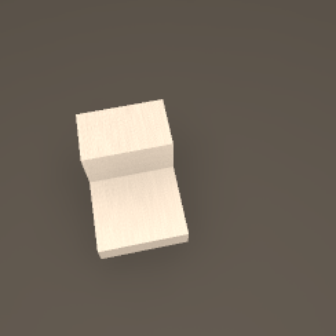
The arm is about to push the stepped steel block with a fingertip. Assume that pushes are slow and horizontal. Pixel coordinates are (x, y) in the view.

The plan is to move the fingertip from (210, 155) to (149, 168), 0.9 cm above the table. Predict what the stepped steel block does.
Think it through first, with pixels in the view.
In the view, it goes mostly left.
The center of mass is at (130, 167). Projected to the push's height, it's at (131, 173).
The push's line passes through the center of mass.
Pushing left, through the center of mass, slides it with almost no turn.
Answer: It slides along with almost no turn.
